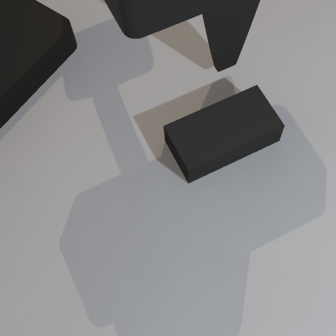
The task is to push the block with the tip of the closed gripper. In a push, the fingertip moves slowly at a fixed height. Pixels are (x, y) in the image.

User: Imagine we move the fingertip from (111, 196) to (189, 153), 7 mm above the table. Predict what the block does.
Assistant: It slides along with almost no turn.
